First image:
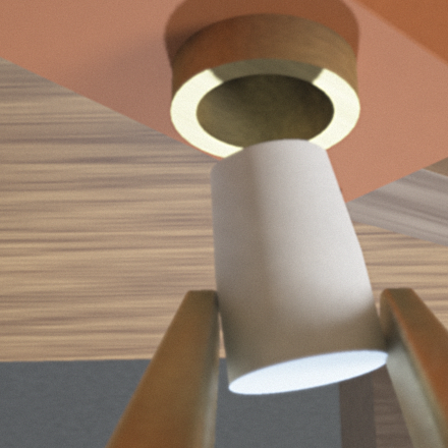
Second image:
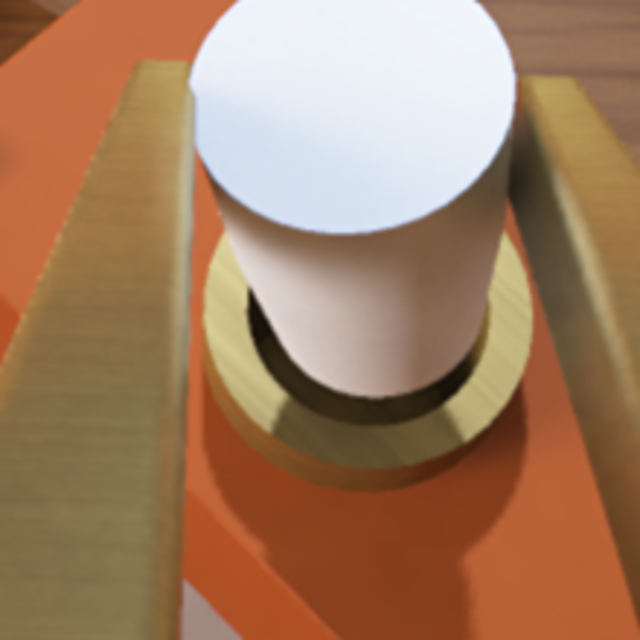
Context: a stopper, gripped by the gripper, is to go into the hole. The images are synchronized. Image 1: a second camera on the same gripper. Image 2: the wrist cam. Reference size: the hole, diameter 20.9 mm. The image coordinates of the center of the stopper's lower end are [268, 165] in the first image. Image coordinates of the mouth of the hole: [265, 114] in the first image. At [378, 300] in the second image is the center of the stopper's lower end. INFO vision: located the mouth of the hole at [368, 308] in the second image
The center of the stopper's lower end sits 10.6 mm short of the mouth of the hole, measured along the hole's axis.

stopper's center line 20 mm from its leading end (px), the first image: [294, 298]
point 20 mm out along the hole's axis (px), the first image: [267, 234]
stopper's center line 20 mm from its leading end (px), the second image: [360, 171]
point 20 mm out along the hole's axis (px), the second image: [394, 220]
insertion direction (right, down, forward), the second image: [-0.03, 0.39, 0.92]
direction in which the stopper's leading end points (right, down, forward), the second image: [0.13, 0.50, 0.85]
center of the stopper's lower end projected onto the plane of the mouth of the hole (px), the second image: [365, 343]
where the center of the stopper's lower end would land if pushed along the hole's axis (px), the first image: [267, 102]
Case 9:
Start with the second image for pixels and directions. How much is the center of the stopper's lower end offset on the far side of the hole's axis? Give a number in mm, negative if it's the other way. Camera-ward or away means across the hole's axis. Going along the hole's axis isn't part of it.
-3.1
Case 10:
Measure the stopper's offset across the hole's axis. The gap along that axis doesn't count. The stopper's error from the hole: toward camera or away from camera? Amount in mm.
Toward camera, 3.1 mm.
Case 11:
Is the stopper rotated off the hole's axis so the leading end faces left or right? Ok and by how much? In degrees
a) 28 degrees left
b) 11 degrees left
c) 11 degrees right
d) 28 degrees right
c
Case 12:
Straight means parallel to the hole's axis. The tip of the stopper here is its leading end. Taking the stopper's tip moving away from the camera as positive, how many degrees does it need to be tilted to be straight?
5°
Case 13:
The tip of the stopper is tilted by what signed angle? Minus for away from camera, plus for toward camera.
+5°
